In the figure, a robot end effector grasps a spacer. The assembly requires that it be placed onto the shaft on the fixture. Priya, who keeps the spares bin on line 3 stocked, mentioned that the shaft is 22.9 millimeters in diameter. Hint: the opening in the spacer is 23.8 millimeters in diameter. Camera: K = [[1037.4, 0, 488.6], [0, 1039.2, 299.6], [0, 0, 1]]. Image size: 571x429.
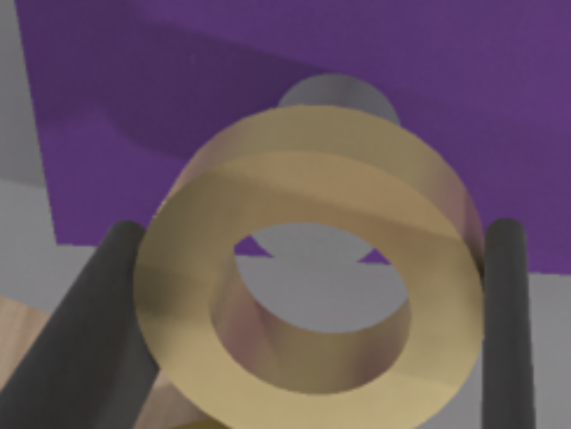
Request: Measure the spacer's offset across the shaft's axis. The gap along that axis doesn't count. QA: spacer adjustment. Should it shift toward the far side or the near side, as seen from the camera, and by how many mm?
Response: Far side, 8 mm

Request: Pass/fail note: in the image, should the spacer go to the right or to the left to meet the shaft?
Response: To the left
